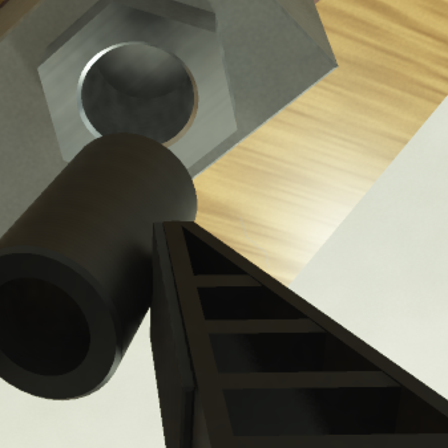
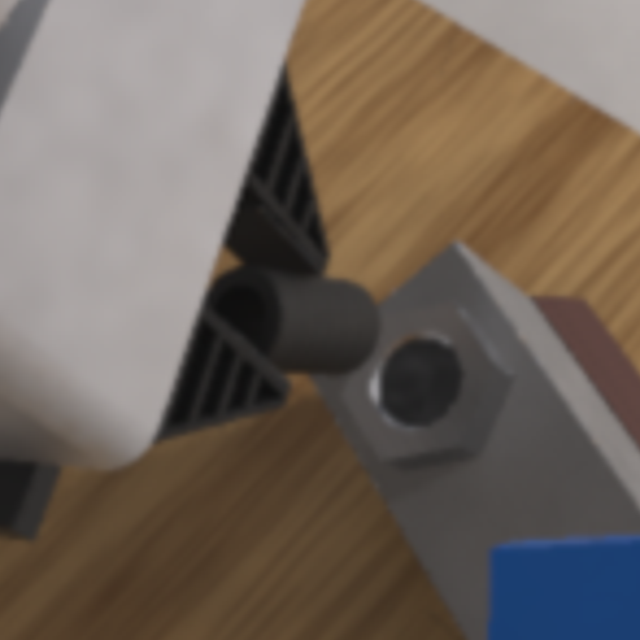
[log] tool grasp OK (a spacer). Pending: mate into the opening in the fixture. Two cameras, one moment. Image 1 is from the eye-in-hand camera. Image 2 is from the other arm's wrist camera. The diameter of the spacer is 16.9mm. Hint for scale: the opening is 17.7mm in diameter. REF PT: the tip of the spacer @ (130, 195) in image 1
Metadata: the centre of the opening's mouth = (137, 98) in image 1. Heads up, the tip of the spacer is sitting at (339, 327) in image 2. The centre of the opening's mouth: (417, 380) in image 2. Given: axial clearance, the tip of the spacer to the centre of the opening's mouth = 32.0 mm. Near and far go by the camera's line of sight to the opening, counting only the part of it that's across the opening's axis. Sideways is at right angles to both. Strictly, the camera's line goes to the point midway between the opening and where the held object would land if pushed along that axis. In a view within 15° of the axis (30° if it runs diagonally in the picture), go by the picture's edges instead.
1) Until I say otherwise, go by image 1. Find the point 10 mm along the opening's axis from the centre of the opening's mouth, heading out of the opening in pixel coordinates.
(132, 125)
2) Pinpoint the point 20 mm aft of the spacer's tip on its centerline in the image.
(74, 275)
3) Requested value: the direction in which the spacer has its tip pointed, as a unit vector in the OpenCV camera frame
[0.35, -0.28, 0.89]
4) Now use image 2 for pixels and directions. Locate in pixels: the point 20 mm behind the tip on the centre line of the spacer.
(274, 321)
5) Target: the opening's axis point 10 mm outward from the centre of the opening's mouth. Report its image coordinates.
(394, 366)
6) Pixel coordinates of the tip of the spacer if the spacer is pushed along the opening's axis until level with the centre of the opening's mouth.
(416, 374)
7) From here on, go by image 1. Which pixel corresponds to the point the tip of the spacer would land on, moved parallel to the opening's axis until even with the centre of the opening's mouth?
(144, 97)
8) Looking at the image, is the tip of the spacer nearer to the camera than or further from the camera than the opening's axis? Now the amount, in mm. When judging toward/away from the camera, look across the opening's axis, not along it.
Nearer, 0.5 mm
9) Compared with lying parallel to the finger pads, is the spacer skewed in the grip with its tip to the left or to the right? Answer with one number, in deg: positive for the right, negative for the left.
21
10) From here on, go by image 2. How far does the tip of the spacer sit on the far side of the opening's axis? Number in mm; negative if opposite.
0.8
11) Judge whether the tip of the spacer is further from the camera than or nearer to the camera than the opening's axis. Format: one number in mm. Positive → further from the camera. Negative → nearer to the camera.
0.8
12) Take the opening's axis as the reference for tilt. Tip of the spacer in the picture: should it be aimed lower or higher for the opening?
lower
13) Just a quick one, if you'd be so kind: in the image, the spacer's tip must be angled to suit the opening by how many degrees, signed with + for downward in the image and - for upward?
+13°
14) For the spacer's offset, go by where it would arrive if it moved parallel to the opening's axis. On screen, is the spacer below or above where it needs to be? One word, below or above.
above
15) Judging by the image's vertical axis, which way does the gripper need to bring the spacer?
Down
